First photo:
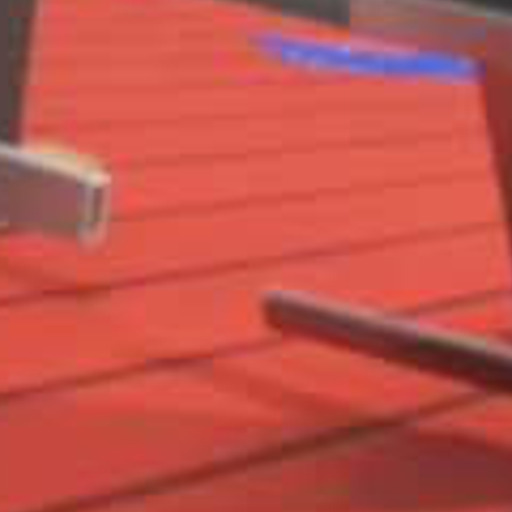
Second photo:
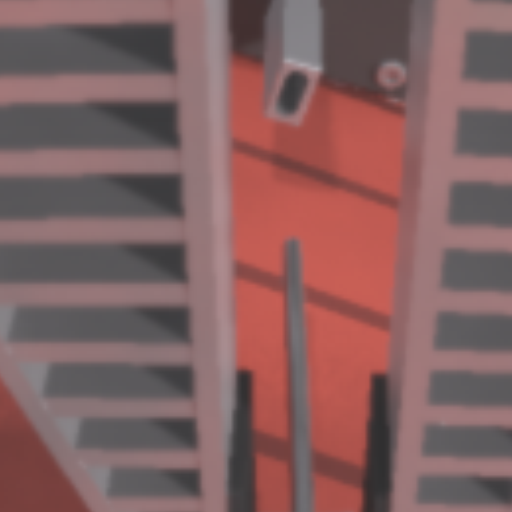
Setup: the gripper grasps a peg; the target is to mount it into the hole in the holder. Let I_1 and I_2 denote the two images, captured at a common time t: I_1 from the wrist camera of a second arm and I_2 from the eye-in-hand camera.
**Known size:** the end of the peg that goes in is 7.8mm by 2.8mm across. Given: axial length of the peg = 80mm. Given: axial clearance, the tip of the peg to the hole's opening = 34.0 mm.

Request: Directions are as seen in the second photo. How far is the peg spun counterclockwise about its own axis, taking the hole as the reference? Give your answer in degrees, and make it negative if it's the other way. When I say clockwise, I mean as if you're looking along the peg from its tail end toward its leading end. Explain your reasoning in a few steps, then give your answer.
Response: Across its leading end, its midline runs from [282, 259] to [301, 259]
Matched to the hole, that would run from [282, 257] to [301, 261]
So it's rolled about 18° counterclockwise
Final answer: 18
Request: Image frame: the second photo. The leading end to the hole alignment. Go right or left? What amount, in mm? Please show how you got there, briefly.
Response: Leading end at [291, 259], hole at [291, 94]
Gap along the axis ≈ 34.0 mm
Pushed straight in, it lands at [292, 140]
Its miss has a component of 1.3 px right
Scale that way ≈ 6.21 px/mm
Offset = 1.3 / 6.21 = 0.2 mm
Final answer: 0.2 mm left
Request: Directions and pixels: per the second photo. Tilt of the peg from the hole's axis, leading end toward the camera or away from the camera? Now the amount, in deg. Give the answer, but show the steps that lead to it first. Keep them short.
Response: If it were straight, the peg would be seen about 36° from end-on
It's seen about 35° from end-on
Its tail end leans 36 - 35 = 1° toward the camera, so its leading end points away from the camera
Final answer: 1° away
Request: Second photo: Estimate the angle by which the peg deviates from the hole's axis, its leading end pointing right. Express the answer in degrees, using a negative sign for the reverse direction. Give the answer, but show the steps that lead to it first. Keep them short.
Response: Leading end at [291, 259]
30 mm back along its center line: [297, 395]
If it were straight, that would be at [291, 398]
The difference has a component of 6.3 px right
At about 7.95 px/mm, that's 6.3 / 7.95 = 0.8 mm
Its tail end leans asin(0.8 / 30) = 2° that way, so its leading end points left
Final answer: -2
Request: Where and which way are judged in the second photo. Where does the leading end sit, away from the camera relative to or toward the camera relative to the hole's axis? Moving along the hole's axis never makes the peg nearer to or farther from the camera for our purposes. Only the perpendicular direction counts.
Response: away
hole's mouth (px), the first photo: [95, 211]
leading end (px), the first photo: [267, 308]
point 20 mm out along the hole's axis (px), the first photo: [192, 240]
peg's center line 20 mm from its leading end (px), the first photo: [376, 337]
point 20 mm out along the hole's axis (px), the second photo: [291, 157]
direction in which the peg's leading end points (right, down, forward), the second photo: [-0.03, -0.75, 0.66]
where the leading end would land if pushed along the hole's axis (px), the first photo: [100, 255]
